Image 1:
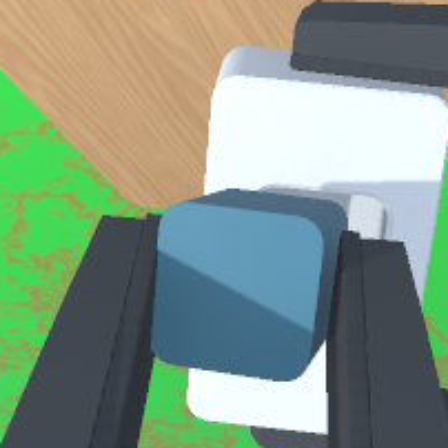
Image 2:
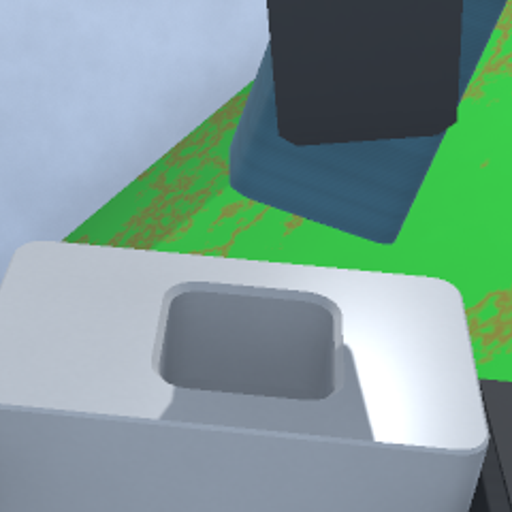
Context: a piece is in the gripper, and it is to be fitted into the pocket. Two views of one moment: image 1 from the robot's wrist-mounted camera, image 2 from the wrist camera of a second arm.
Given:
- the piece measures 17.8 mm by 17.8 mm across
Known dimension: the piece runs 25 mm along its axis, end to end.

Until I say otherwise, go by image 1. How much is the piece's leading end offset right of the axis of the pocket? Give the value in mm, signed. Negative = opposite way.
-5.5
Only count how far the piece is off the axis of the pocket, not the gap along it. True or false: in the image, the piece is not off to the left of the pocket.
False
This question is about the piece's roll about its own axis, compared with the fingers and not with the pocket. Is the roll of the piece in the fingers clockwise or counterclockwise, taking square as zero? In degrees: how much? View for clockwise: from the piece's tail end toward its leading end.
clockwise, 1.3°
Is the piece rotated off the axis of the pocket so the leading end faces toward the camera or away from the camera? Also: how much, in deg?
away, 15.7°
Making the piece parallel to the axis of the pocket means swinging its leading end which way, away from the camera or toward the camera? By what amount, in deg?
toward, 15.7°
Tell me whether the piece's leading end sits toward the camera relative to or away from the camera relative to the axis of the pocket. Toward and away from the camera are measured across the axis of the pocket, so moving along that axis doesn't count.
toward
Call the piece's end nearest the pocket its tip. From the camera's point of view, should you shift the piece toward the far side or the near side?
The far side
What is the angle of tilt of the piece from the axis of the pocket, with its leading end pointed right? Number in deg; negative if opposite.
8.3
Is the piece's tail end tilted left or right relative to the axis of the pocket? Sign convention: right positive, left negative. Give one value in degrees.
-8.3
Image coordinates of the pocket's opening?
(315,256)
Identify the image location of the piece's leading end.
(273,263)
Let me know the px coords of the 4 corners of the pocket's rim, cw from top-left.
(255,186), (391,200), (372,322), (242,308)
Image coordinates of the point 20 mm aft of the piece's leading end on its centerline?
(242,285)
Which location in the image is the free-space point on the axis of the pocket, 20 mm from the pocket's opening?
(315,318)
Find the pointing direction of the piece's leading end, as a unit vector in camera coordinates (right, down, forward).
[0.22, -0.13, 0.97]
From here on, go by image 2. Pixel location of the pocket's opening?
(249,336)
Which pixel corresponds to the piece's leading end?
(309,191)
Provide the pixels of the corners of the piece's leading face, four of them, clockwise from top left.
(229,139), (378,191), (398,250), (228,192)
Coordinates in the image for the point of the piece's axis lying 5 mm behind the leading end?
(327,147)
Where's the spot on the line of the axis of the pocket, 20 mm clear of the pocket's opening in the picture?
(268,170)
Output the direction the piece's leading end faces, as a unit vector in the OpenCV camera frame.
[-0.32, 0.82, 0.47]
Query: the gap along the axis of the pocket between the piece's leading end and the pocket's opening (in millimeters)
15.0 mm
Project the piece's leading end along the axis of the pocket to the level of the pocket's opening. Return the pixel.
(292,310)
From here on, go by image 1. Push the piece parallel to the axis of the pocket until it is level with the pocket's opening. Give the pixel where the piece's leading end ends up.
(276,221)
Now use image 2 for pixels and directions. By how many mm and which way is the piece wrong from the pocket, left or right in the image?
4.3 mm right
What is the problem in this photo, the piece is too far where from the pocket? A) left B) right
B
